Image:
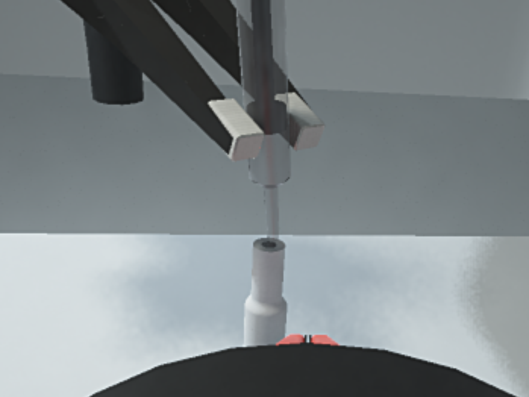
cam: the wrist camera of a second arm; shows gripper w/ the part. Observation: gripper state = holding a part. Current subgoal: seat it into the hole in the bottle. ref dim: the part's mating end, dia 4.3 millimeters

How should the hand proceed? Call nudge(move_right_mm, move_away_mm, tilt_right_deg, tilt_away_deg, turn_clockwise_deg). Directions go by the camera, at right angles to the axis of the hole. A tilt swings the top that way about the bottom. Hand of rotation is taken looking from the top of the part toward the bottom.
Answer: nudge(-1.2, 1.5, 5, 5, 0)
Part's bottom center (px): (273, 237)
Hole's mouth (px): (269, 244)
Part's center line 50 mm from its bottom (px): (264, 69)
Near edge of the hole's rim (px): (269, 248)
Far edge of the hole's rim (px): (269, 241)
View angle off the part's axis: 60°
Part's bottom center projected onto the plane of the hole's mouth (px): (272, 246)
